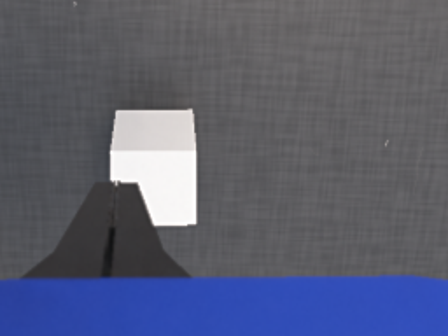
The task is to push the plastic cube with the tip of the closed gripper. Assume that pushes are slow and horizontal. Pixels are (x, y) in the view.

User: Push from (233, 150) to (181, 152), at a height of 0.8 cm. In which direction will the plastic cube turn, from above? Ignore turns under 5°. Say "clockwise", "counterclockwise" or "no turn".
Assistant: no turn
